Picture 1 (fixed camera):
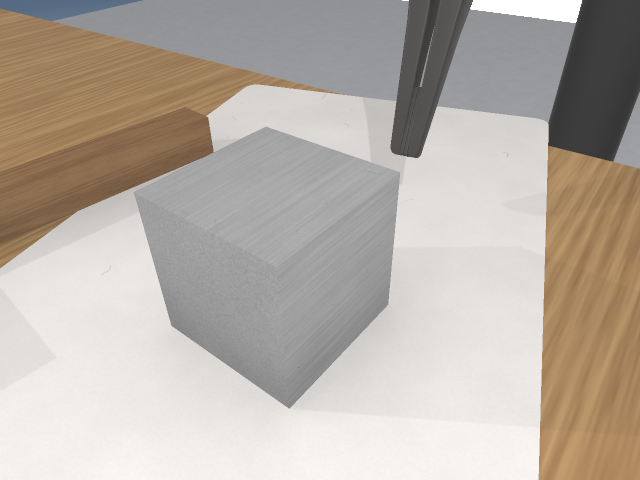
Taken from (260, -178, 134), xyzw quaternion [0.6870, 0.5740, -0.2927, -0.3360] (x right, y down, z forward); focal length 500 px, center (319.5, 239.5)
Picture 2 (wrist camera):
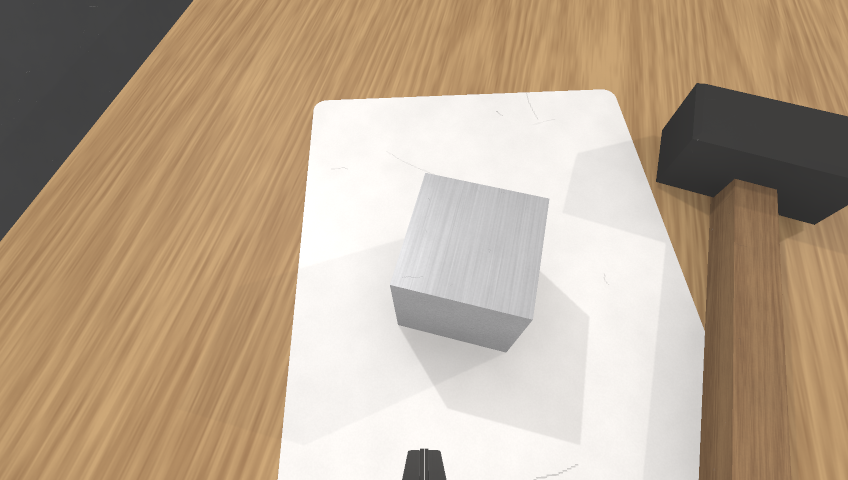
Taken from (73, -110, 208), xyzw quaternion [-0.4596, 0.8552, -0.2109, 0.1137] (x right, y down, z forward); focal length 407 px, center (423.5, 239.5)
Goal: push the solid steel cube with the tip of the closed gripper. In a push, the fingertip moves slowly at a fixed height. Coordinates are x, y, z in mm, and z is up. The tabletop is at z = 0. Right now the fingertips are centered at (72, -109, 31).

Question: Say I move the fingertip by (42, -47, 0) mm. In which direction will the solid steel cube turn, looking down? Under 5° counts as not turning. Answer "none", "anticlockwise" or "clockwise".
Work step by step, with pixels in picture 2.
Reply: The push goes from (424, 457) to (459, 306).
In picture 2, it goes mostly up.
The center of mass is at (467, 266).
The push's line passes through the center of mass.
Pushing up, through the center of mass, slides it with almost no turn.
Answer: none
